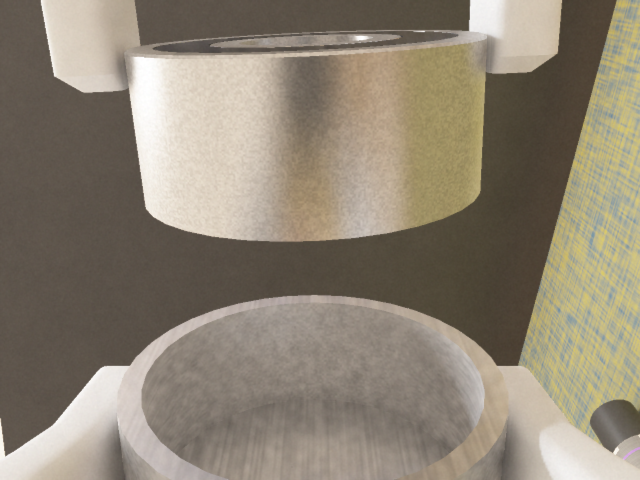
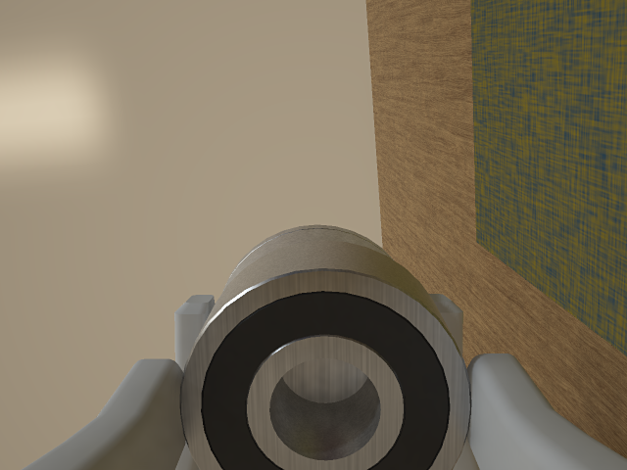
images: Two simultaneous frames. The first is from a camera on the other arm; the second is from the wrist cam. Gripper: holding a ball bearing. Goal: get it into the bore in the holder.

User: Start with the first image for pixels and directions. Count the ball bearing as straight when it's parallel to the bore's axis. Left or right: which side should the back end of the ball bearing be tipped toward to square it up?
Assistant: Right
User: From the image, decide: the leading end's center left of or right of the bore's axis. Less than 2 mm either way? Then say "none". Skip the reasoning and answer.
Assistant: none
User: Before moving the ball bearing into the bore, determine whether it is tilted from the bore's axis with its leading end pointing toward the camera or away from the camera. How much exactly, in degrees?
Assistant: 0°
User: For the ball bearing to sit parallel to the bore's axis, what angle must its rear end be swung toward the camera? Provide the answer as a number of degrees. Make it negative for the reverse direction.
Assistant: 0
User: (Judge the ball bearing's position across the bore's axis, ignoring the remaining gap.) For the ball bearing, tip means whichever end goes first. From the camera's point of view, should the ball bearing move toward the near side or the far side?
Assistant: Toward the near side.
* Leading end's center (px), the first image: [312, 184]
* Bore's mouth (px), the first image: [313, 374]
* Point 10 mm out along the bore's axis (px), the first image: [313, 301]
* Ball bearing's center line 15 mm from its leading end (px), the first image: [306, 62]
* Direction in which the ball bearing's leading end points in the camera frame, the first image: [0.04, 0.94, 0.35]
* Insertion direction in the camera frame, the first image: [0.00, 0.94, 0.34]
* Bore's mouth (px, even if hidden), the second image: [320, 358]
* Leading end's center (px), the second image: [324, 360]
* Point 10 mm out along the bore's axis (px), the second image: [322, 379]
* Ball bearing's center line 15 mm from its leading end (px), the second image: [325, 401]
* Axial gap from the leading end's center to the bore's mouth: 22 mm
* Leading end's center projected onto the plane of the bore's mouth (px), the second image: [320, 317]
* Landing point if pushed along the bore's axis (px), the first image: [313, 339]
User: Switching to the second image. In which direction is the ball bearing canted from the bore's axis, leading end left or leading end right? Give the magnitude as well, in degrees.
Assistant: Right, 2°
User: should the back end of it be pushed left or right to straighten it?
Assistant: right
